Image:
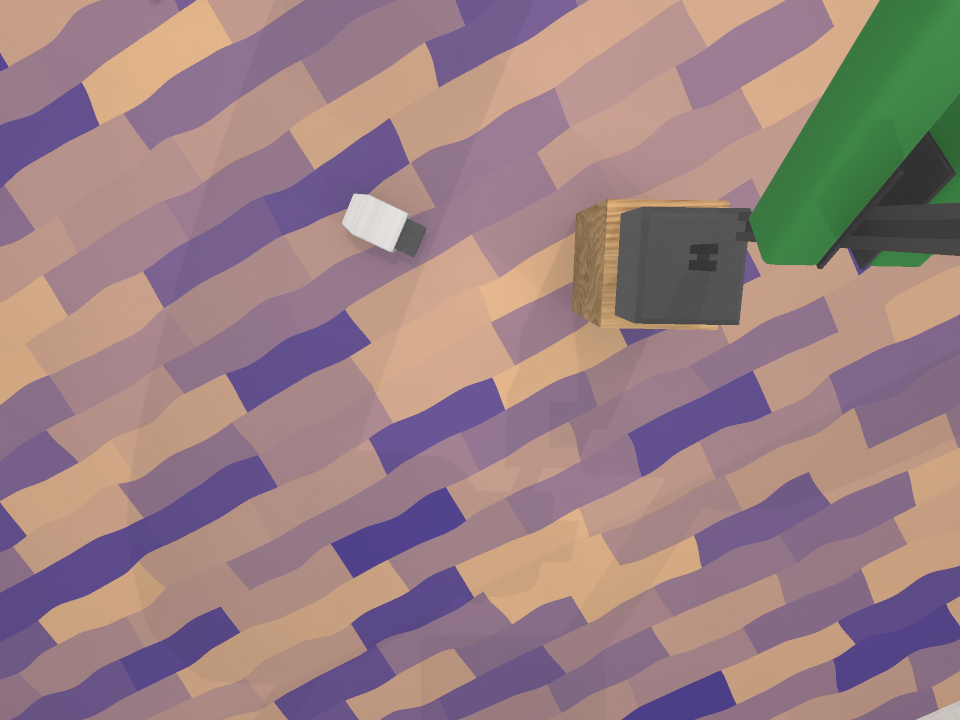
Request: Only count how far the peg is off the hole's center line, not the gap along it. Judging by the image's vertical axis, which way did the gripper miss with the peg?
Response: Up

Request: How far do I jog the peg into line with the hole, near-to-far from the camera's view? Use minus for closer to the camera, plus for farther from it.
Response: -5 mm

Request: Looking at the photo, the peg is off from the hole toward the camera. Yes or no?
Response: No

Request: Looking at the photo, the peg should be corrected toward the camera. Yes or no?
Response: Yes

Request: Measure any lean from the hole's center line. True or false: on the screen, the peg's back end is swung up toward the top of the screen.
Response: False

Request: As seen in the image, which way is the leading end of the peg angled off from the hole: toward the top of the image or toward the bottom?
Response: top
